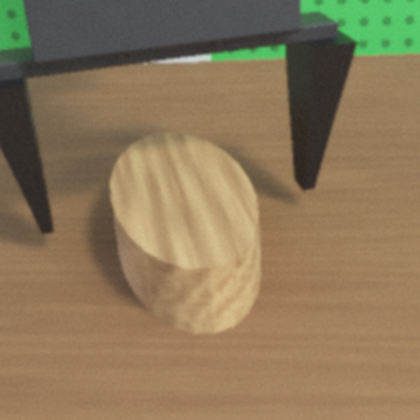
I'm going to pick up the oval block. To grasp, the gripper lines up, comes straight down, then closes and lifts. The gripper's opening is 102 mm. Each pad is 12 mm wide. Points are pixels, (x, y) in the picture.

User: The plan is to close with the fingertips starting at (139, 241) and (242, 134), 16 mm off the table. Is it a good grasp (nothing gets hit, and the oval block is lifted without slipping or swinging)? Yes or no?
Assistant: No
